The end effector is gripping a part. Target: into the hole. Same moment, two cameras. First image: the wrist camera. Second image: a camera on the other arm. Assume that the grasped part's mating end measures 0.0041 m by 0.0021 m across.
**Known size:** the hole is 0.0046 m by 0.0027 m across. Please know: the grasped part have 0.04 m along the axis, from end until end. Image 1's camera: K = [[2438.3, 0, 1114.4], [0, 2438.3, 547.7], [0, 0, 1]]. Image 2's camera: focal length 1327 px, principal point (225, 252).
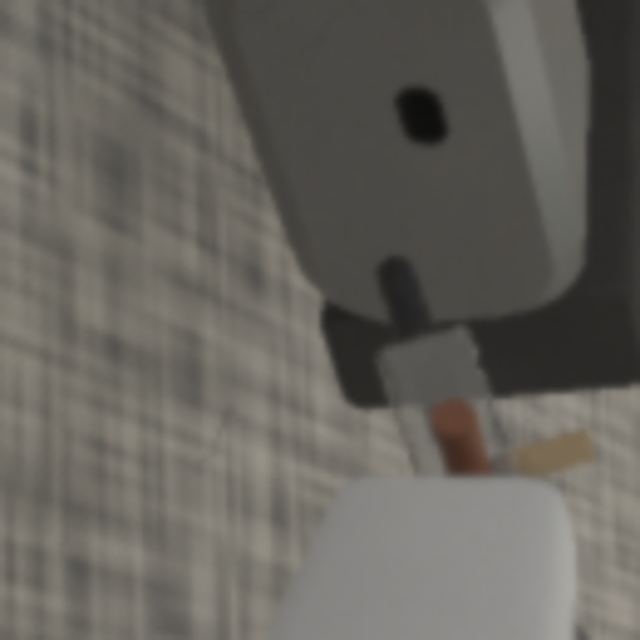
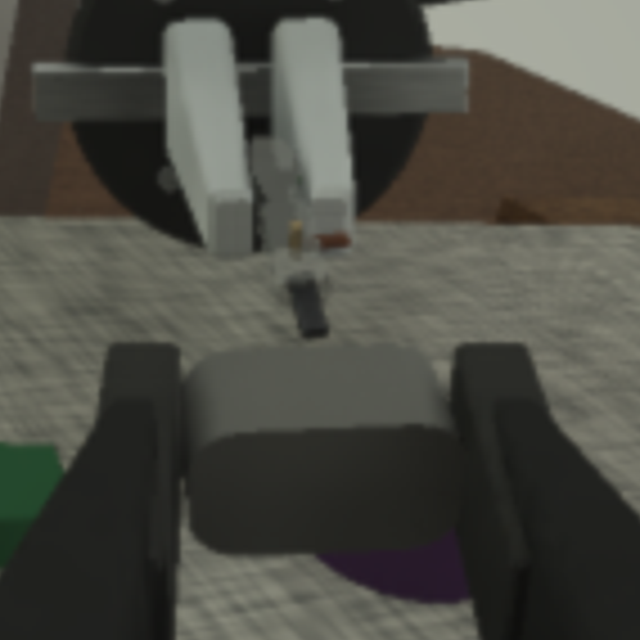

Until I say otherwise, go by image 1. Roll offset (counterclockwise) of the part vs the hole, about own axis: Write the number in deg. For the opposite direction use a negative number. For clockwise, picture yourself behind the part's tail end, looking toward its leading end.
-2
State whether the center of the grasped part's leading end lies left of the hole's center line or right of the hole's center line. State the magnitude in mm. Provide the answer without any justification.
Left, 0.6 mm
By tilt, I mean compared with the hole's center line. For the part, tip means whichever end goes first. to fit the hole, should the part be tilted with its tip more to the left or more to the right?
right
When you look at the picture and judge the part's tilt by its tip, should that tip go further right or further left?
The tip should go further right.
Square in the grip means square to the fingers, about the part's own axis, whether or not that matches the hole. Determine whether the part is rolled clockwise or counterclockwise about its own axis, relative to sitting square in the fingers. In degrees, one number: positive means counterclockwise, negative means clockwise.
0
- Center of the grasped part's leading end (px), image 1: (397, 280)
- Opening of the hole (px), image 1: (422, 116)
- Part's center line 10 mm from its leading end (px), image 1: (445, 414)
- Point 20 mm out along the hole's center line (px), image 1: (400, 366)
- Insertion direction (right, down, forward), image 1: [-0.12, -0.78, 0.62]
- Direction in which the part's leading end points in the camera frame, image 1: [-0.40, -0.77, 0.50]
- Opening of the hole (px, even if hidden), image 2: (329, 386)
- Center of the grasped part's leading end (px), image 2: (315, 334)
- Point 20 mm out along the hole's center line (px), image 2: (309, 305)
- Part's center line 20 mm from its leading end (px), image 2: (287, 231)
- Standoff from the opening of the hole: 13.4 mm
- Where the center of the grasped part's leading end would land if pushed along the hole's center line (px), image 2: (328, 390)
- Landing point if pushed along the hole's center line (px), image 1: (411, 117)
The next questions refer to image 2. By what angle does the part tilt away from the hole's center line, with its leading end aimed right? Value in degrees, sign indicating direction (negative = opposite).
1
